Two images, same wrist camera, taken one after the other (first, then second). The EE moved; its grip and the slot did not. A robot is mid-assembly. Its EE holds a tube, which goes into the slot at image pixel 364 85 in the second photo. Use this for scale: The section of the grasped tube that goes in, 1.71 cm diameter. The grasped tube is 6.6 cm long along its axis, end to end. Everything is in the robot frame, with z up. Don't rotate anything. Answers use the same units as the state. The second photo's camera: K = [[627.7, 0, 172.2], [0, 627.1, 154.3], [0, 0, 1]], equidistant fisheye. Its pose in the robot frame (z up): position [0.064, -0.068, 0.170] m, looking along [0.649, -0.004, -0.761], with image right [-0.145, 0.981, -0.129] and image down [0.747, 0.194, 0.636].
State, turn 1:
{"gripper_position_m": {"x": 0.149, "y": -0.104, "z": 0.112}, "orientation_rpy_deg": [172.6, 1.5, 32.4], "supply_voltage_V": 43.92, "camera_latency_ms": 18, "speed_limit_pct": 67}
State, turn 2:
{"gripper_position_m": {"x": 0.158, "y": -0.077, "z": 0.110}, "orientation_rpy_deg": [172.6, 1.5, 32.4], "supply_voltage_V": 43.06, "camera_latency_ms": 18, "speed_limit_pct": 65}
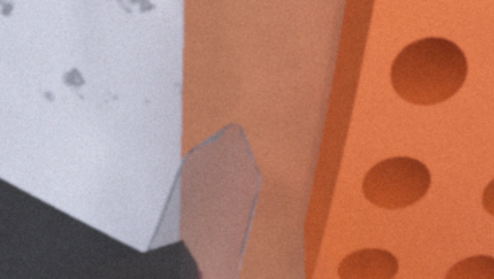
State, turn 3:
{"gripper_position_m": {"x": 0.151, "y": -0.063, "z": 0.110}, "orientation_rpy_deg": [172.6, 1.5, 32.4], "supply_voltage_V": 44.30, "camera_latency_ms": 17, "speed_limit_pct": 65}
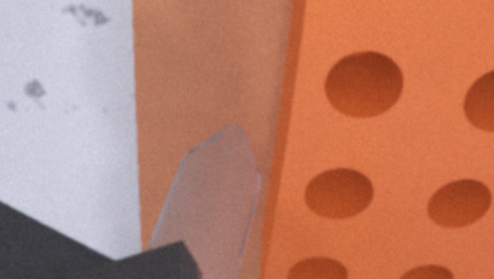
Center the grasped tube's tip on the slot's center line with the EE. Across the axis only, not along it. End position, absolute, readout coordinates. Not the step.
{"x": 0.139, "y": -0.035, "z": 0.110}
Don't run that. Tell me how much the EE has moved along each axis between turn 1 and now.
{"x": 0.002, "y": 0.041, "z": -0.002}
